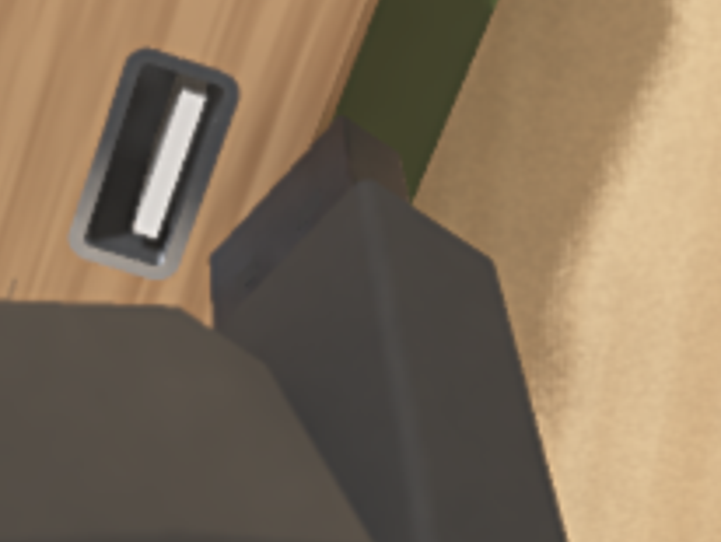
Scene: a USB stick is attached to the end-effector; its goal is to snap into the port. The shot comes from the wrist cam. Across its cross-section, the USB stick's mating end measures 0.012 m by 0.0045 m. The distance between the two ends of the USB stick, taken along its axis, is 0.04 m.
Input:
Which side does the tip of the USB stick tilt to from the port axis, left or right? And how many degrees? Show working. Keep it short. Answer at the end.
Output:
Tip at (303, 205)
20 mm back along its center line: (331, 431)
If it were straight, that would be at (291, 403)
The difference has a component of 43.7 px right
At about 21.03 px/mm, that's 43.7 / 21.03 = 2.1 mm
Its back end leans asin(2.1 / 20) = 6° that way, so its tip points left
So: 6° left
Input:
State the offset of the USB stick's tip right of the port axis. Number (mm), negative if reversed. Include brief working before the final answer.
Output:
Tip at (303, 205), port at (152, 167)
Gap along the axis ≈ 2.4 mm
Pushed straight in, it lands at (304, 186)
Its miss has a component of 152.7 px right
Scale that way ≈ 17.5 px/mm
Offset = 152.7 / 17.5 = 8.7 mm
So: 8.7
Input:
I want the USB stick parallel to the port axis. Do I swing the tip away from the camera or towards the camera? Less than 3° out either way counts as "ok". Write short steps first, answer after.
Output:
If it were straight, the USB stick would be seen about 28° from end-on
It's seen about 33° from end-on
Its back end leans 33 - 28 = 5° away from the camera, so its tip points towards the camera
So: away
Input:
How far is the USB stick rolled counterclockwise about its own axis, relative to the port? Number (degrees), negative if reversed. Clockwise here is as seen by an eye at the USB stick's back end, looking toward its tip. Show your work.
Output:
Across its tip, its midline runs from (237, 276) to (371, 132)
Matched to the port, that would run from (269, 289) to (338, 117)
So it's rolled about 20° clockwise
So: -20
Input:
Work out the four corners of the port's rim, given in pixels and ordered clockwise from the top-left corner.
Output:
(142, 60), (226, 87), (161, 268), (81, 243)
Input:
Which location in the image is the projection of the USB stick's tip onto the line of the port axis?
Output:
(148, 186)
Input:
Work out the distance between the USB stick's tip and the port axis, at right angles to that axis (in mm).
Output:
8.7
